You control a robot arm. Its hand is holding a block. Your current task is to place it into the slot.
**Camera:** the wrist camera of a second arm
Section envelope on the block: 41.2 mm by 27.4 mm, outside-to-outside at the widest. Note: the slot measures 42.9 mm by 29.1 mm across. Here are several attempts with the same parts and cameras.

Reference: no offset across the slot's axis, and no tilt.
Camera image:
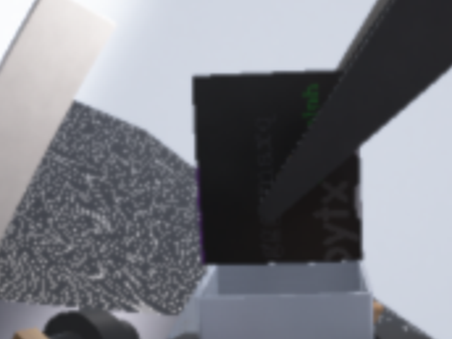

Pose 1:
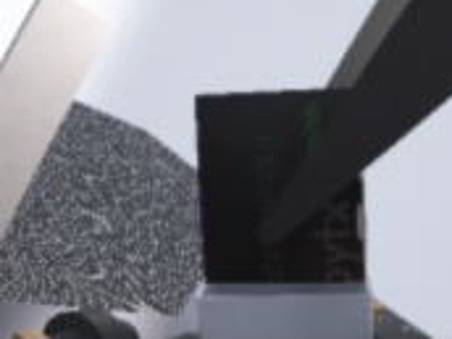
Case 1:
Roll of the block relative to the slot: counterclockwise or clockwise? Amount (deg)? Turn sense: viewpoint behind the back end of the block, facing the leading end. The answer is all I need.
6° clockwise

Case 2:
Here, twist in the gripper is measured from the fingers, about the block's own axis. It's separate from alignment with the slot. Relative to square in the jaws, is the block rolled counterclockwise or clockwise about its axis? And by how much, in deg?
0°
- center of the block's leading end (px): [290, 271]

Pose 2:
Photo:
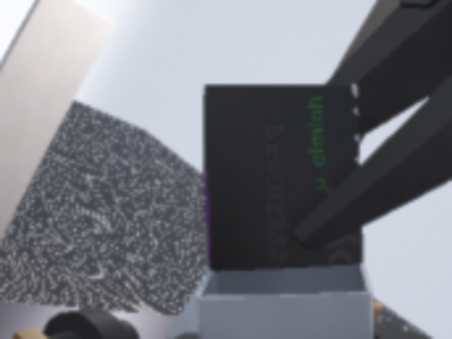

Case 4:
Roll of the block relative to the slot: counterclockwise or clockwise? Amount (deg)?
11° counterclockwise

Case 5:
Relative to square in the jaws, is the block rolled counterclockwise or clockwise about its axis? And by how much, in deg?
21° clockwise
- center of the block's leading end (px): [280, 264]

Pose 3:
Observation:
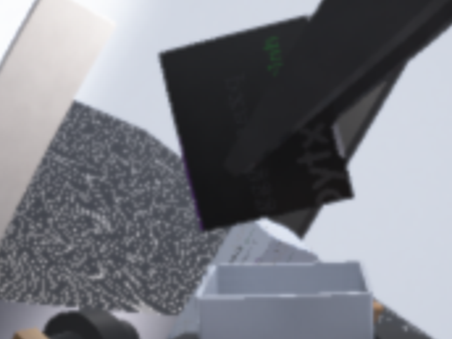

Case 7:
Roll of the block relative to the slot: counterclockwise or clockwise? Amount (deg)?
2° clockwise

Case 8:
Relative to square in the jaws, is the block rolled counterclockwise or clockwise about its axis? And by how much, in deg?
13° counterclockwise
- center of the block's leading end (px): [281, 207]

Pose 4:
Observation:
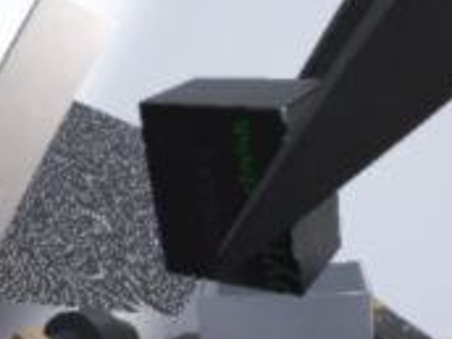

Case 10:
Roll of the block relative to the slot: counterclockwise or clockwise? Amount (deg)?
24° clockwise

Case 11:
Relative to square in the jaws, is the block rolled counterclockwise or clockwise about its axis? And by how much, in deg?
24° clockwise
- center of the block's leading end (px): [254, 261]

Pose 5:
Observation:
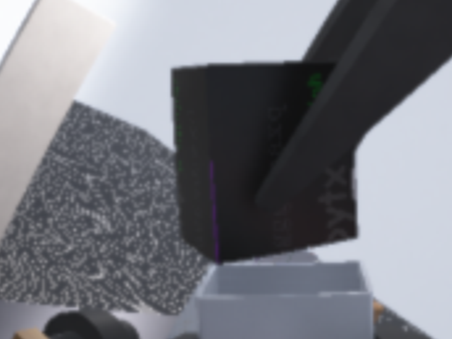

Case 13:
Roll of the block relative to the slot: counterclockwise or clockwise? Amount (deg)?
30° counterclockwise

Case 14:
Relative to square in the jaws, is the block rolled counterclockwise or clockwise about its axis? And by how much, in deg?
16° counterclockwise
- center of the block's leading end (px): [268, 241]

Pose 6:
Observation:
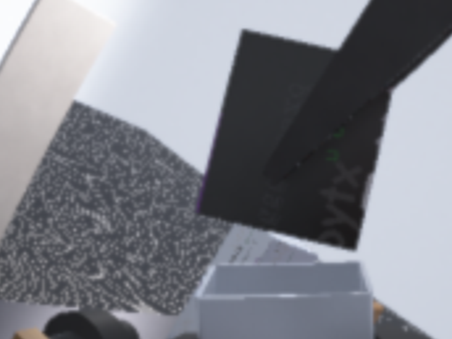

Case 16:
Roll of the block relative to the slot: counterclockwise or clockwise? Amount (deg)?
2° clockwise

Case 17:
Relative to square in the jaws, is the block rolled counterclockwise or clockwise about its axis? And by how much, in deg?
1° counterclockwise
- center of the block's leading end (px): [278, 230]

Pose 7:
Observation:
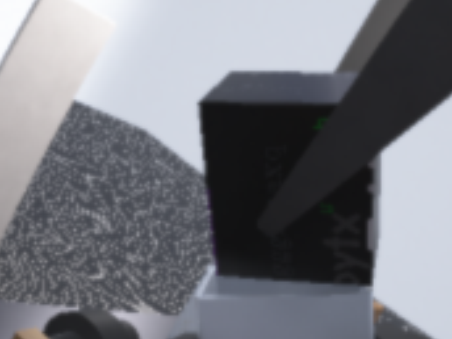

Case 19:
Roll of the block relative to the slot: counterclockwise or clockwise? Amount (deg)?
10° clockwise

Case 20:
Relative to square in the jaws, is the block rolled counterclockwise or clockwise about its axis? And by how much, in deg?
0°
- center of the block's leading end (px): [301, 255]
